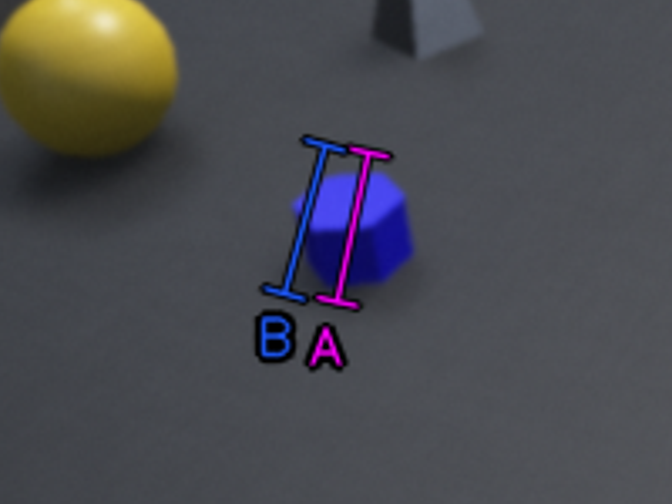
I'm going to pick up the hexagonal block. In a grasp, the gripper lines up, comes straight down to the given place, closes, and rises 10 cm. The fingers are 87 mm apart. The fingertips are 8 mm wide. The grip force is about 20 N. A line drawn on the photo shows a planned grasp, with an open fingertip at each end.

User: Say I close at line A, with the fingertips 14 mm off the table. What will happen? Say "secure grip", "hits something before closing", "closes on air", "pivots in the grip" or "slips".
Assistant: secure grip
